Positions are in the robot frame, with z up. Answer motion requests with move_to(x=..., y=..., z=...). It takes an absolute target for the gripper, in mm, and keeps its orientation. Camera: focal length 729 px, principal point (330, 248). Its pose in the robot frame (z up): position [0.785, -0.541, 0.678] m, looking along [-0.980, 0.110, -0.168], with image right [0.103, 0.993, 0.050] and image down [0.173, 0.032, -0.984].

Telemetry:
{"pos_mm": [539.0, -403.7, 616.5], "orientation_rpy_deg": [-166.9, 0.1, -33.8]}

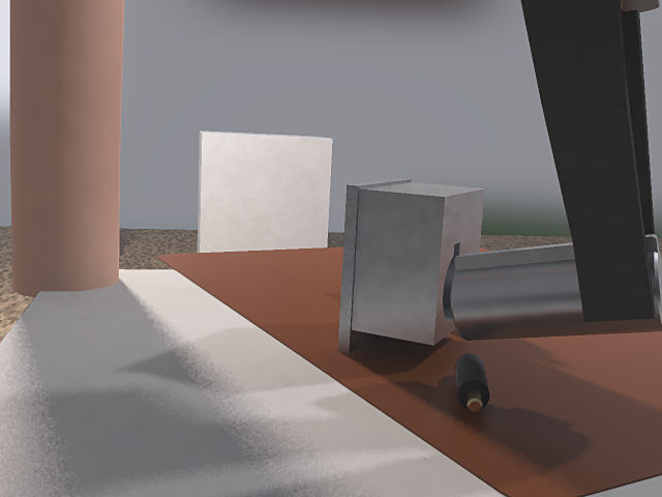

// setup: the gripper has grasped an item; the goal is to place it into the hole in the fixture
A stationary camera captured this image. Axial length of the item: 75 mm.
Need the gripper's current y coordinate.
-403.7 mm
